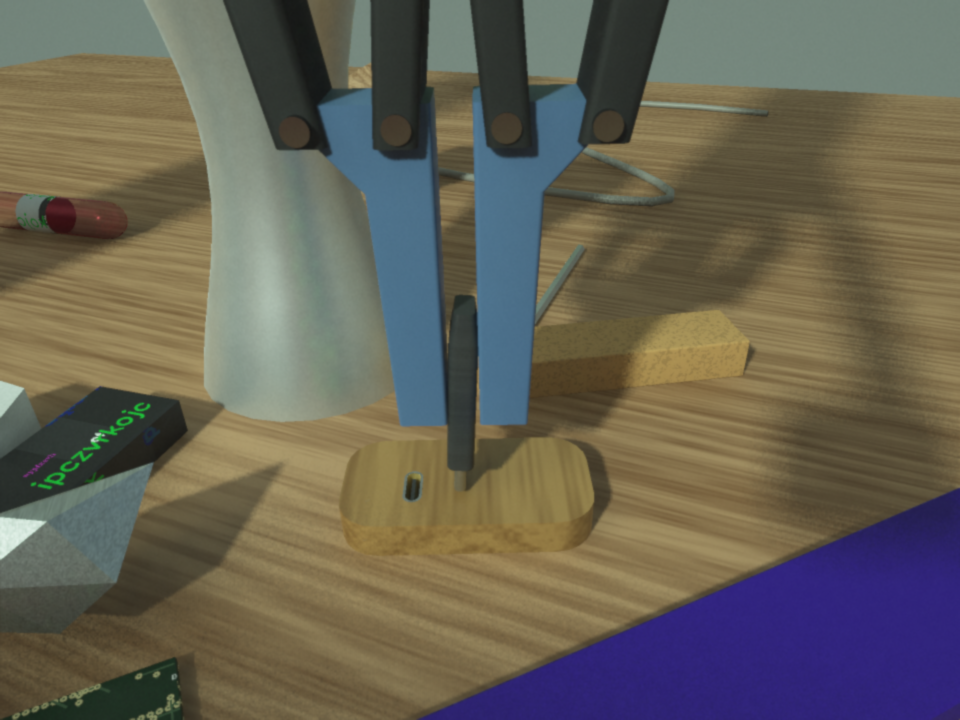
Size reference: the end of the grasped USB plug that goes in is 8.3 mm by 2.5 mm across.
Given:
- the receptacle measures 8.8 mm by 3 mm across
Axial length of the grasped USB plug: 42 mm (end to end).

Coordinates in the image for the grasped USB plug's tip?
(460, 479)
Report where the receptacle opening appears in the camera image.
(413, 486)
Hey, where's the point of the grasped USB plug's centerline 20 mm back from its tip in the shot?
(462, 402)
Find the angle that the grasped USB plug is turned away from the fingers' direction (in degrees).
3
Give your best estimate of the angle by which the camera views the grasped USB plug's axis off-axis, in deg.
50
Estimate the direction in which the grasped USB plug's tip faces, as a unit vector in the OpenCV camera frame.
[-0.03, 0.86, 0.51]
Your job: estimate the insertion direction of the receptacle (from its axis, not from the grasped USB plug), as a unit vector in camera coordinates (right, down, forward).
[0.02, 0.85, 0.52]
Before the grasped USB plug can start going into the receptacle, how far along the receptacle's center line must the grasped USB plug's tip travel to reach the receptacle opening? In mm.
1.3 mm
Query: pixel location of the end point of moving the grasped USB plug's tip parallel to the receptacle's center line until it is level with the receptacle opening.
(460, 484)
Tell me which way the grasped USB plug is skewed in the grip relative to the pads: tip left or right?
left
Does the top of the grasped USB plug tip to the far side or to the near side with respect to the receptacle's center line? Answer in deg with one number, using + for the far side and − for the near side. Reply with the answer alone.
0
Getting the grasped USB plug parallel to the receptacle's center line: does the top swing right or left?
left
